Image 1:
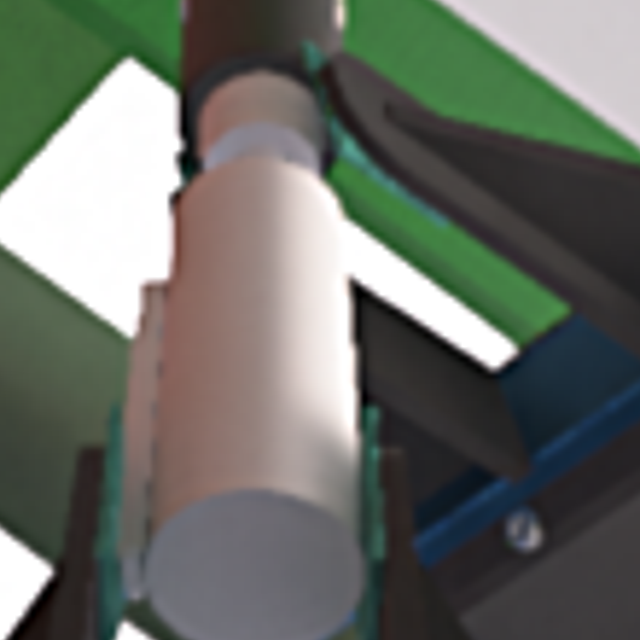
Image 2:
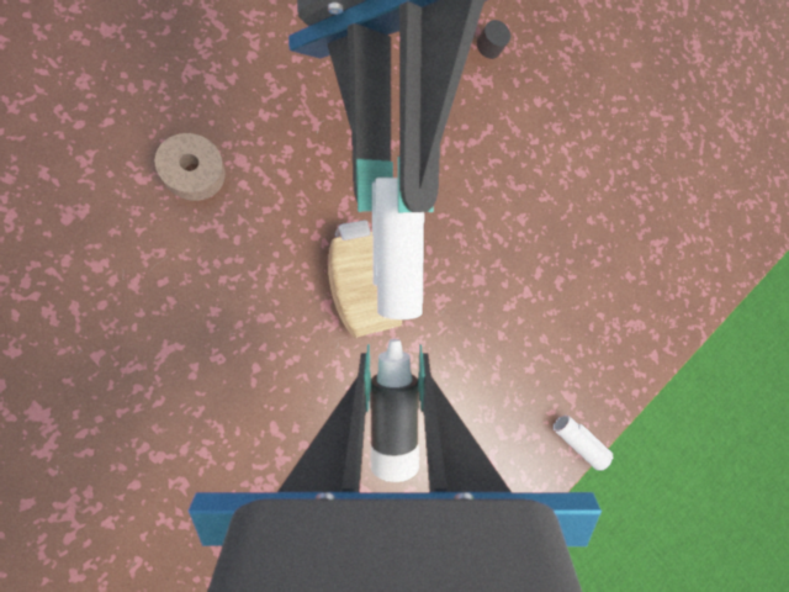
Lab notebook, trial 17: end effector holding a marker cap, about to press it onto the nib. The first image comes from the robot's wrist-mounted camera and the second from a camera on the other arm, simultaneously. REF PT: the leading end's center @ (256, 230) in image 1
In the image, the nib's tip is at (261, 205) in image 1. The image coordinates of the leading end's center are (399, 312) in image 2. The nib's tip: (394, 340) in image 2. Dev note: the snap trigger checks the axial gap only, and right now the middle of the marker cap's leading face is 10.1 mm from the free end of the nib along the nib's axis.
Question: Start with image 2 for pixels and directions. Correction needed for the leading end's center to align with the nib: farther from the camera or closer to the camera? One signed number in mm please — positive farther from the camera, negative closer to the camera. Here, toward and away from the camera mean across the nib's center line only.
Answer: -2.8
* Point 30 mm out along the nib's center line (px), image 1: (261, 378)
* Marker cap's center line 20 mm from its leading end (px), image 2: (399, 261)
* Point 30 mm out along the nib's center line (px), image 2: (394, 262)
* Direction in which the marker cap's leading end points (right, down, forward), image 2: [0.00, 0.97, 0.23]
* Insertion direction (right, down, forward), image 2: [0.00, 0.97, 0.23]
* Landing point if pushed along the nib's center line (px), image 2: (399, 338)
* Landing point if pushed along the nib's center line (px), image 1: (256, 177)

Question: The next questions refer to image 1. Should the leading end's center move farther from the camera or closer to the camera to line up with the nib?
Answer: Farther
